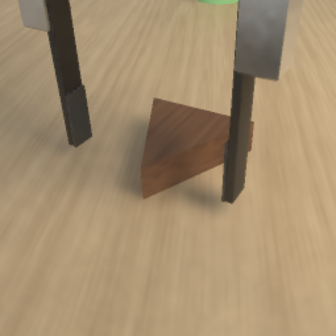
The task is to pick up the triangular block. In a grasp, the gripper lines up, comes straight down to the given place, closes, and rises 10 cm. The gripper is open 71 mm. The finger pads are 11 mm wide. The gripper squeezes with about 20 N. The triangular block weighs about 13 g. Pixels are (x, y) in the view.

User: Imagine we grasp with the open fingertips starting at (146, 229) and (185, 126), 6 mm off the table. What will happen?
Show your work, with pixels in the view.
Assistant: Way in: a finger hits the triangular block at (174, 107).
Answer: A finger hits the triangular block on the way in.
